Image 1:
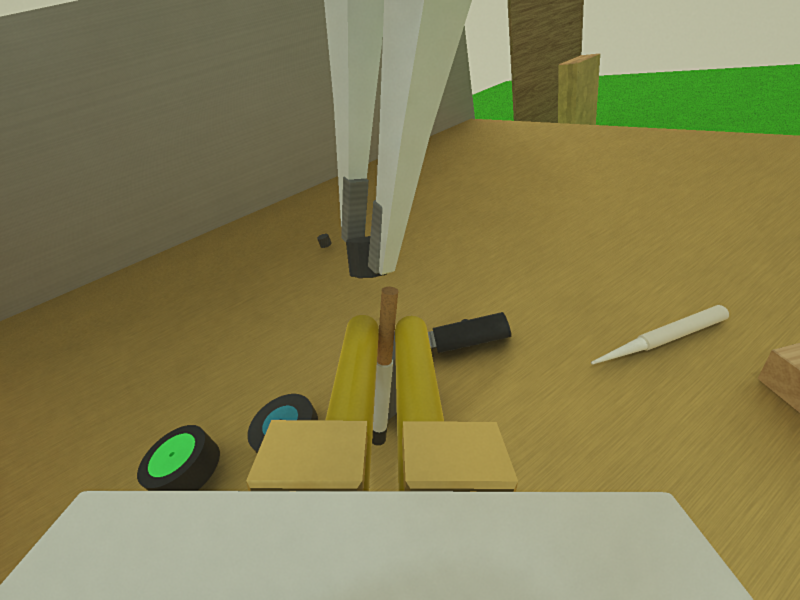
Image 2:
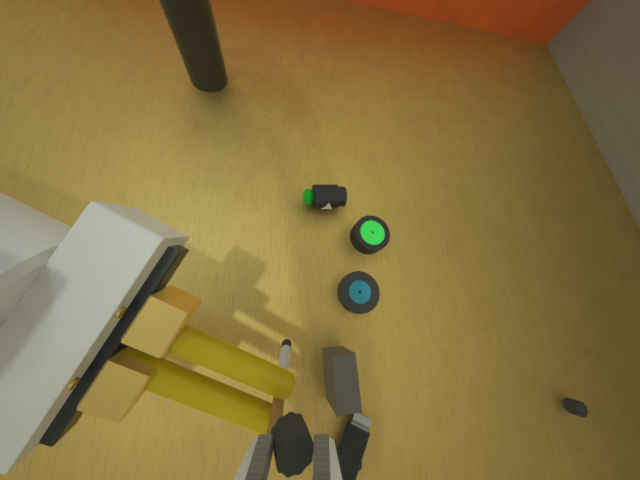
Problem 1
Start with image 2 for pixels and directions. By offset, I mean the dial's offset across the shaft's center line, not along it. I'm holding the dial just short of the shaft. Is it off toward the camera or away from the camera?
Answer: It's off toward the camera.
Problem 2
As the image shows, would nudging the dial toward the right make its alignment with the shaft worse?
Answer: Yes
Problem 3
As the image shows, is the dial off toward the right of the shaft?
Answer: Yes
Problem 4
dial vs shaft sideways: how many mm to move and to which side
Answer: 6.5 mm, left
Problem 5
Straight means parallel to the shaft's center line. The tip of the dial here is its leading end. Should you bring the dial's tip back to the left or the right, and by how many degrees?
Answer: The right, 17°
